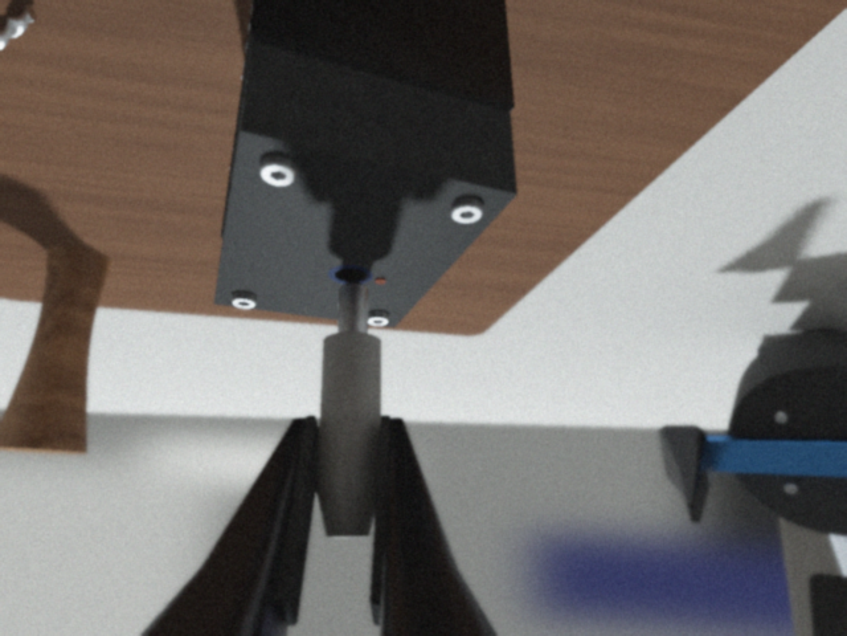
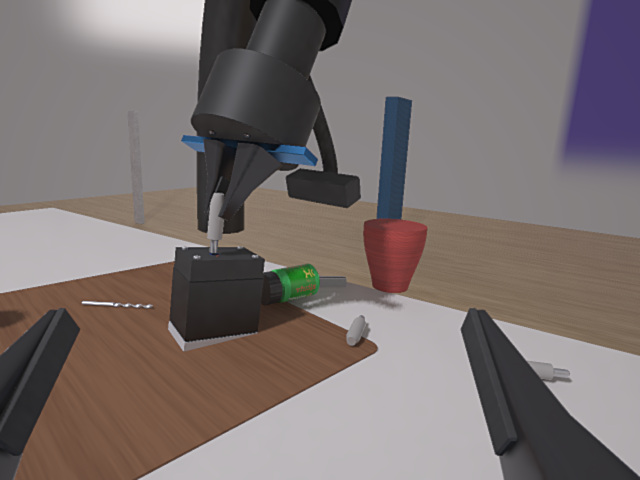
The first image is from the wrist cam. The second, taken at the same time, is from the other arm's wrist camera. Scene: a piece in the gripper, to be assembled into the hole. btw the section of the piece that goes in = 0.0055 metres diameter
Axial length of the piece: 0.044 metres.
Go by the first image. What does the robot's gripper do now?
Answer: Shift the piece 0.7 mm left and 2.0 mm to the near side. Then slide it straight in.
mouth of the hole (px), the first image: (350, 275)
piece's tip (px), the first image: (354, 286)
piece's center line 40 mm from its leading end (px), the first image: (348, 512)
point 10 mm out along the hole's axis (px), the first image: (348, 326)
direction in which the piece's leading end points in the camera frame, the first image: [-0.02, -0.92, 0.38]
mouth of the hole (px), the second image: (214, 254)
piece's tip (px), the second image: (213, 253)
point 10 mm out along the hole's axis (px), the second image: (216, 241)
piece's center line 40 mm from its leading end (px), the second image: (218, 198)
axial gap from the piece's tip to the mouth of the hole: 1.2 mm
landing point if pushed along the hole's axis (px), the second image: (213, 254)
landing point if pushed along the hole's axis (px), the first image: (354, 280)
